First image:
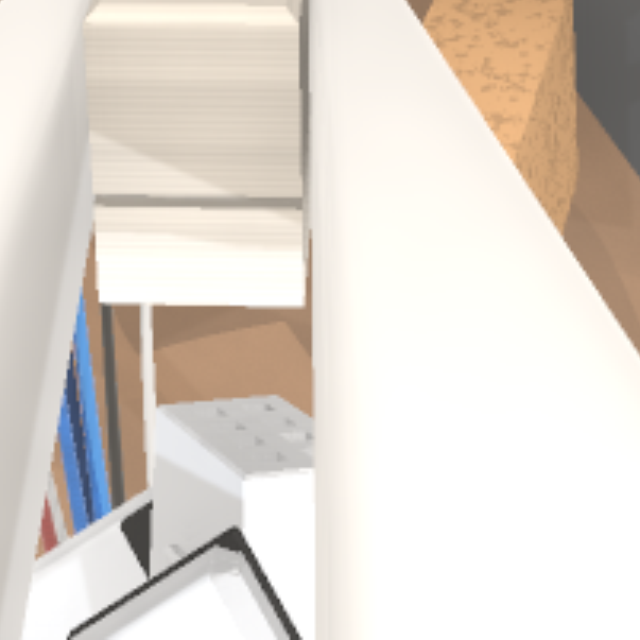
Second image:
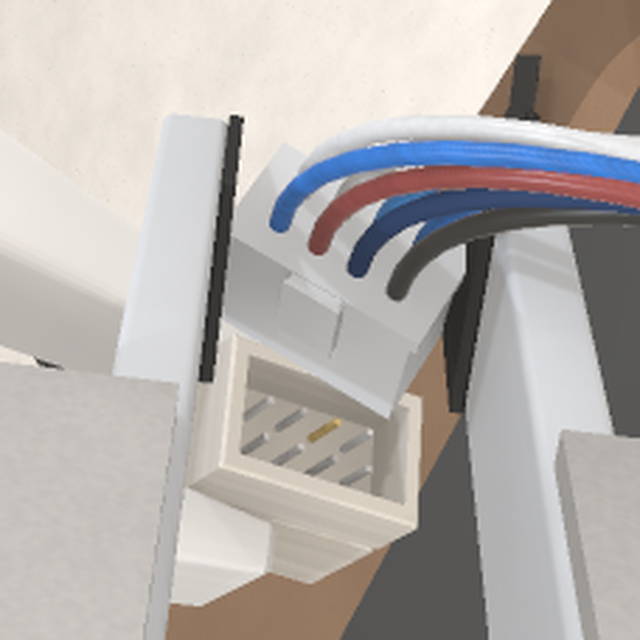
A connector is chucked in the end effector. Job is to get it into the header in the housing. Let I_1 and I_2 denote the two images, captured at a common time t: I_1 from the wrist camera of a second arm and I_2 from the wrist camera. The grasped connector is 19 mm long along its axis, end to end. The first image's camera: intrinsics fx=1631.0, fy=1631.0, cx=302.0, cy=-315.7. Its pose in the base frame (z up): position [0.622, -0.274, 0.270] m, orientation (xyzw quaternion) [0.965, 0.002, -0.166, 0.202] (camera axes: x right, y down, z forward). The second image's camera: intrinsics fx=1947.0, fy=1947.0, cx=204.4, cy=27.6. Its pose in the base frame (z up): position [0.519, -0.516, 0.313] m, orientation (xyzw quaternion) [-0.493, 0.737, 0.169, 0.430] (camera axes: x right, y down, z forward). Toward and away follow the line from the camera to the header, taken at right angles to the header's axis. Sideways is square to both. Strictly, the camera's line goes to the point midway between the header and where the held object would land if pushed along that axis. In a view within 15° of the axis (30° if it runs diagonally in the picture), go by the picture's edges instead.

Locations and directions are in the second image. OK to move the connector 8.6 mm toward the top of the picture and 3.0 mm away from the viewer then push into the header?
No. That move goes the wrong way. Swing the connector's rear end 16.5° toward the bottom of the picture and 19.0° away from the viewer, pivoting on its leading end. Roll it 26.4° anticlockwise, as seen from its rear end. Move the connector 8.6 mm toward the bottom of the picture and 3.0 mm away from the viewer. Then push it straight in.

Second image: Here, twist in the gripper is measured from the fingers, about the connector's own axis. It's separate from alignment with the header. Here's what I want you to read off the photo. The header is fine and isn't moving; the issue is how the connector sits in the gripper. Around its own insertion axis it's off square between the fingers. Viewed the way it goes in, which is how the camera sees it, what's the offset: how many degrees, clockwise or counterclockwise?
26.4 degrees clockwise

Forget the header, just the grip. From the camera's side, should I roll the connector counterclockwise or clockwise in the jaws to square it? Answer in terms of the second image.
counterclockwise
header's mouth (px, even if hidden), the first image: (218, 214)
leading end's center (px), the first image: (263, 431)
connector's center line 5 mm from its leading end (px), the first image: (261, 499)
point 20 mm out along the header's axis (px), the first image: (225, 424)
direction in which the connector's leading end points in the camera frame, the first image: [0.03, -0.99, 0.17]
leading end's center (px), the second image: (329, 327)
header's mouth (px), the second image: (326, 429)
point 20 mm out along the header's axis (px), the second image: (429, 364)
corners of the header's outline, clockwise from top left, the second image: (249, 354), (409, 407), (404, 505), (239, 453)
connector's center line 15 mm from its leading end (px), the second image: (344, 258)
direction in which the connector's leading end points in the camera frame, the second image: [-0.05, 0.56, 0.83]
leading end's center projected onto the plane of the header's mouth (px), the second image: (263, 374)
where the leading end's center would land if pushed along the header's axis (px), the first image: (258, 277)
